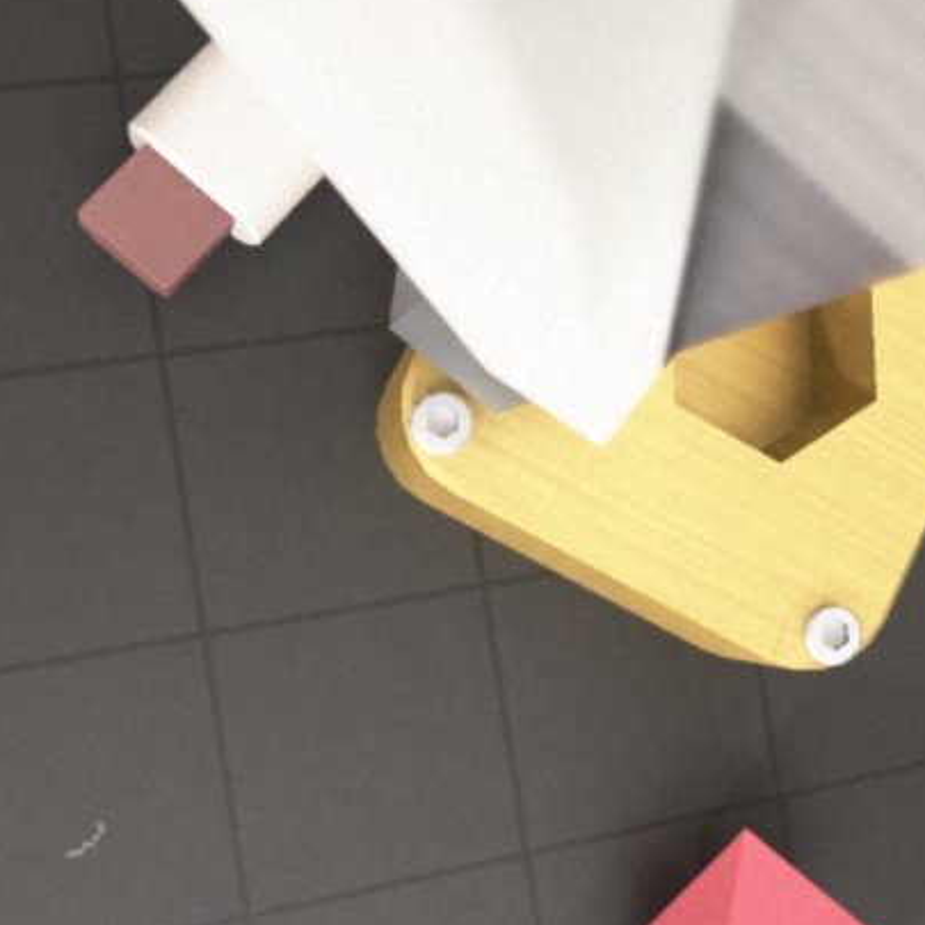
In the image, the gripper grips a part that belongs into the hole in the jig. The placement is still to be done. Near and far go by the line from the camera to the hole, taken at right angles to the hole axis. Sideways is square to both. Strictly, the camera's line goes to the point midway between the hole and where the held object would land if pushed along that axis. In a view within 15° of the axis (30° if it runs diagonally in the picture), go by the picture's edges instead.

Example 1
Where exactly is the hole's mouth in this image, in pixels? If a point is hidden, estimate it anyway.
(775, 341)
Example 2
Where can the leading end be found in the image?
(514, 282)
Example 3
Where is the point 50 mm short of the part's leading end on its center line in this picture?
(660, 182)
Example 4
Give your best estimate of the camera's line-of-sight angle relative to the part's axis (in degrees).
14.1°
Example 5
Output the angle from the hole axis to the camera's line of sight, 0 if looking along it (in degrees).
19.9°
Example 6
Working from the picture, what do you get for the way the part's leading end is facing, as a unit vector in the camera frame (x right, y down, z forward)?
[-0.32, 0.06, 0.95]
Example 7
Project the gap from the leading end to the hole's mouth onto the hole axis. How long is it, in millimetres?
12.4 mm
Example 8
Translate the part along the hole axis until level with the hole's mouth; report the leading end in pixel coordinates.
(493, 300)
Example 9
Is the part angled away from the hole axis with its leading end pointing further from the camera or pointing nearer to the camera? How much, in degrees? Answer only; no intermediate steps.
Nearer, 0.9°
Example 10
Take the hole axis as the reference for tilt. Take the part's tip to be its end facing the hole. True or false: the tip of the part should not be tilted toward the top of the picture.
True
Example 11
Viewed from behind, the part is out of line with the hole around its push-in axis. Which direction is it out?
Clockwise
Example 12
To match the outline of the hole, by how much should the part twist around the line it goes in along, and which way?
Anticlockwise, 10.1°.
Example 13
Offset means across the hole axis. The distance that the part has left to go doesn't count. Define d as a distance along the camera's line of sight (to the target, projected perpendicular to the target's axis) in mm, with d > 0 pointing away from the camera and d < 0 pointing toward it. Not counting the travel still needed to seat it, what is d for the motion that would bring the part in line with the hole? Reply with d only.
24.9
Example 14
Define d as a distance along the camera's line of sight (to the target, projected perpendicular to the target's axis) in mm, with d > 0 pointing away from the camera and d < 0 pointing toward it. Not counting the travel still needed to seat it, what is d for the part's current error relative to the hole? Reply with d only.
-24.9
